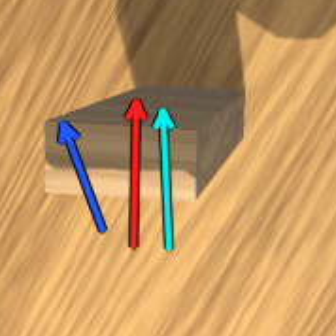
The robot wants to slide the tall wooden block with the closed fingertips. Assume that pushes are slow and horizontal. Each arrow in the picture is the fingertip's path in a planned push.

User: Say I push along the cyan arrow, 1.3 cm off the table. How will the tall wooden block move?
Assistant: It slides, and turns clockwise by about 35° (seen from above).
